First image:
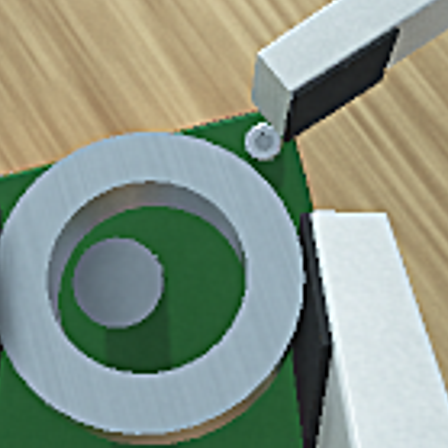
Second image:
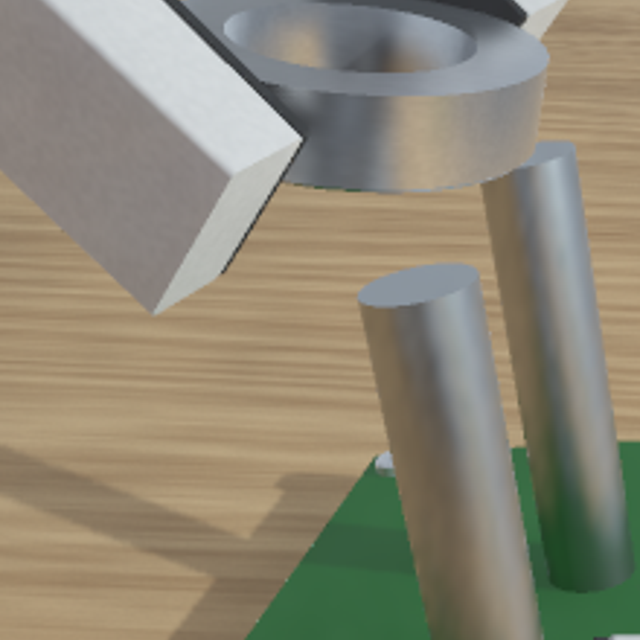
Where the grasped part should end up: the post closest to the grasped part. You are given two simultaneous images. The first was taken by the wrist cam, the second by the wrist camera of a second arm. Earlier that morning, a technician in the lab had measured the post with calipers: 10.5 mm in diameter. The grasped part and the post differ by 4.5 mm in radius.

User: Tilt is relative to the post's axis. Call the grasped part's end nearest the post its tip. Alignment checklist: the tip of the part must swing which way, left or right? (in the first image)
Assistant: left
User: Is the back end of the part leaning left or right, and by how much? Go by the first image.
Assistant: Left, 4°
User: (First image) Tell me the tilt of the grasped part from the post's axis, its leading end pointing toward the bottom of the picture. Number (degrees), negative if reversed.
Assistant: 18
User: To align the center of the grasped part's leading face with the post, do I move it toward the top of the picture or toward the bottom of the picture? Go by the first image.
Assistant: up
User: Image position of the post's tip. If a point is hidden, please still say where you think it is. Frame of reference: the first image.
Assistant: (117, 282)
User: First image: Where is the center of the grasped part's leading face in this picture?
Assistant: (152, 294)
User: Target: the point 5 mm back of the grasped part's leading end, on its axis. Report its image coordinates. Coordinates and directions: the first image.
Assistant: (148, 279)
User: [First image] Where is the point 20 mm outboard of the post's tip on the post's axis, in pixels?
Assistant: (107, 284)
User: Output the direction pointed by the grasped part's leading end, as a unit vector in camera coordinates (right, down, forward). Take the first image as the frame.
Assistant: [0.04, 0.41, 0.91]
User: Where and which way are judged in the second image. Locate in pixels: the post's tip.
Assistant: (417, 284)
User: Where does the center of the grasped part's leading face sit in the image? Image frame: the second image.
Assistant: (343, 125)
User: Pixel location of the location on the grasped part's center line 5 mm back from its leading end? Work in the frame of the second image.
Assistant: (348, 61)
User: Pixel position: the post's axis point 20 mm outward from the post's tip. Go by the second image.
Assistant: (370, 43)
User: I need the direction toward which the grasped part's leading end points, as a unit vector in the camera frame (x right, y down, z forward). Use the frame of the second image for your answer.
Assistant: [-0.07, 0.84, 0.54]
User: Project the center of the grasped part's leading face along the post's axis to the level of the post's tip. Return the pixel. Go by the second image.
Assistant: (380, 302)
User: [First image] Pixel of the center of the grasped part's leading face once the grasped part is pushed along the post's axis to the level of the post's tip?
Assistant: (154, 291)
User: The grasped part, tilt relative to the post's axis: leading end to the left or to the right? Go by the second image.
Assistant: left
